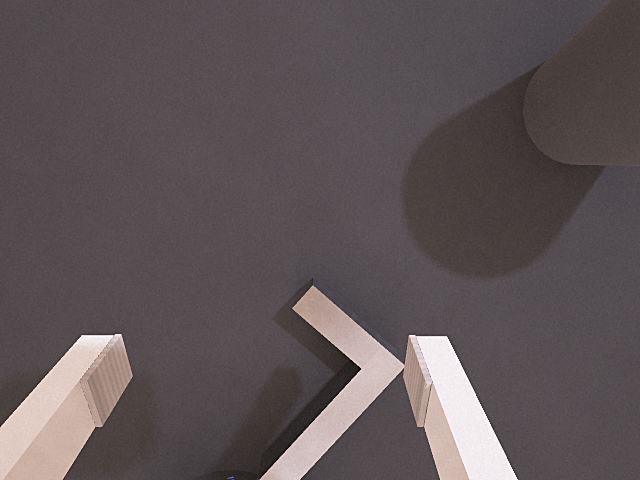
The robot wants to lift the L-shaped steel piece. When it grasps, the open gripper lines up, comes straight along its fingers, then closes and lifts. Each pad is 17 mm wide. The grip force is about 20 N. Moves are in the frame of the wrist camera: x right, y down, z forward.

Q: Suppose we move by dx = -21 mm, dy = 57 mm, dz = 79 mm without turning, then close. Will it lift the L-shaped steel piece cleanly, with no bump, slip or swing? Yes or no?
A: No
